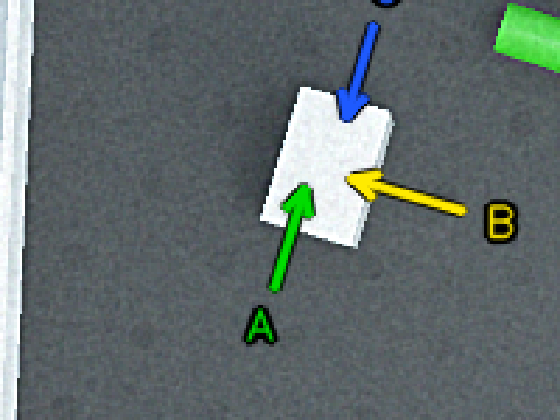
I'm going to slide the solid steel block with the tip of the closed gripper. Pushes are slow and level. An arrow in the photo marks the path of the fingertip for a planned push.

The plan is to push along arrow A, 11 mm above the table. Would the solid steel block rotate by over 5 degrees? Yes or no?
Yes
